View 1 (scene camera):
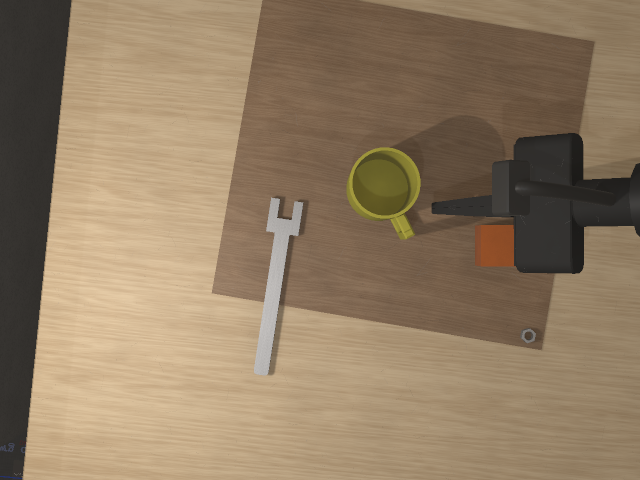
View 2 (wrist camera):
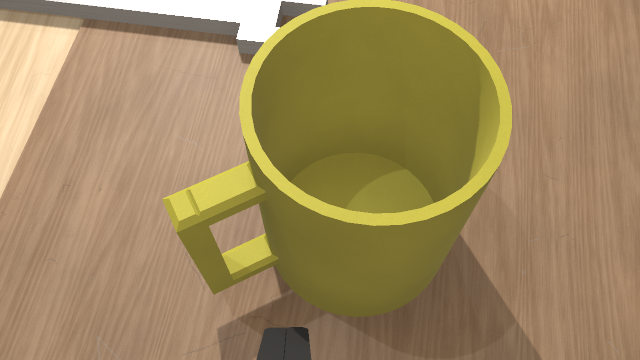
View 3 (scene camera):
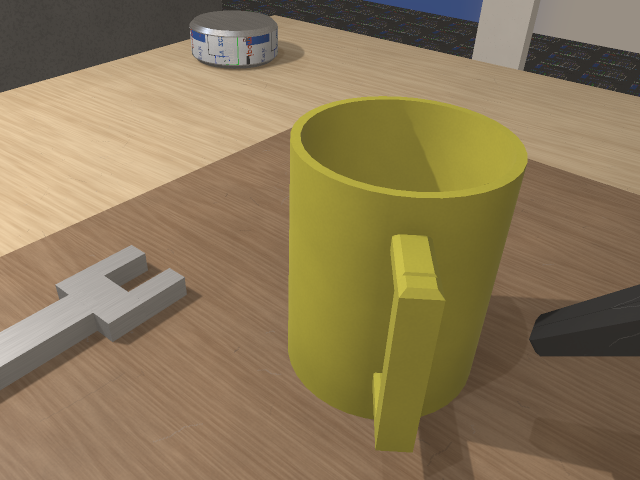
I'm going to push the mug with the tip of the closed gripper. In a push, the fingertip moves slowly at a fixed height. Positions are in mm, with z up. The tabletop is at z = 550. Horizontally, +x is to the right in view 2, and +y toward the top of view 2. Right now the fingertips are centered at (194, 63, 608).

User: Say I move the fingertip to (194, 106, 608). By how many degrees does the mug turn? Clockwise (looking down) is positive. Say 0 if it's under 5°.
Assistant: 11

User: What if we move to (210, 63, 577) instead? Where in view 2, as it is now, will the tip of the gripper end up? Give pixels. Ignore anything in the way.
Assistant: (336, 352)

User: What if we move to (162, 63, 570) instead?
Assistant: (207, 355)

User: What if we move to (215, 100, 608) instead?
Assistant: (352, 221)

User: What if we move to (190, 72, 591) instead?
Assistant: (281, 317)
